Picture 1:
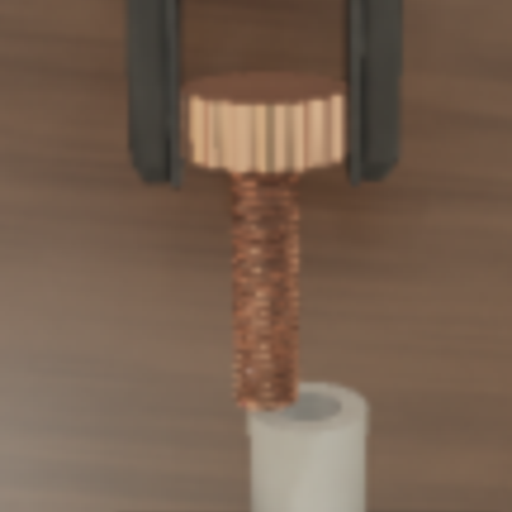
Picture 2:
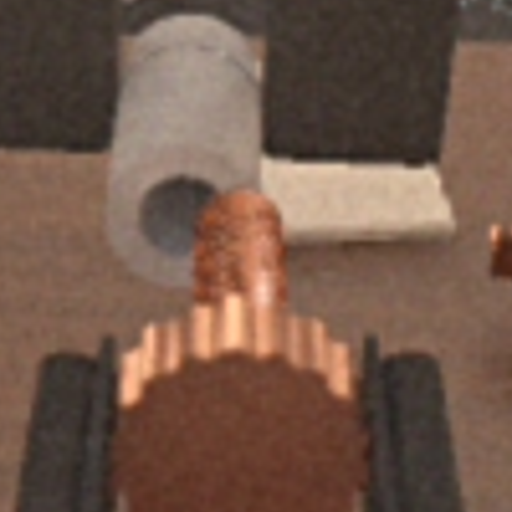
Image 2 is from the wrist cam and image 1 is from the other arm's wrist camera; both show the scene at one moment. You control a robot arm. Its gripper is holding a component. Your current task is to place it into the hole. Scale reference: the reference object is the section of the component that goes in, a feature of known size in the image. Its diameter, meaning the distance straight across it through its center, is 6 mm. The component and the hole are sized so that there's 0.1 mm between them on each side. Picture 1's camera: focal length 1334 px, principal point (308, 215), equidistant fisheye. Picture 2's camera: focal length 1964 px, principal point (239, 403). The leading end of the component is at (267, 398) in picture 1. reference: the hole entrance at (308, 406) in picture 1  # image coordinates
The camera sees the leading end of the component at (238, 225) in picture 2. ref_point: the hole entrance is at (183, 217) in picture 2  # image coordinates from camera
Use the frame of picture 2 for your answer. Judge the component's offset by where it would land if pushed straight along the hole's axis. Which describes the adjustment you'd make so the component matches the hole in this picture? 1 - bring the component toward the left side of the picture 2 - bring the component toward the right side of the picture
1
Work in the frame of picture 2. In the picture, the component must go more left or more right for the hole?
More left
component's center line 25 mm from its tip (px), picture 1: (264, 125)
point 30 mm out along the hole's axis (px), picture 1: (308, 76)
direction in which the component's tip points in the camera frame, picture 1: [0.00, 0.96, 0.29]
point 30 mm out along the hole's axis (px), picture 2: (170, 468)
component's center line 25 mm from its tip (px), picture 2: (238, 429)
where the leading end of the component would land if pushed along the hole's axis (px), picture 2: (238, 219)
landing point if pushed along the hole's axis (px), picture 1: (267, 406)
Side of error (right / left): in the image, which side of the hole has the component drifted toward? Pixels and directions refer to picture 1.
Left
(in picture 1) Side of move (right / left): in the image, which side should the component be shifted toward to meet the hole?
Right
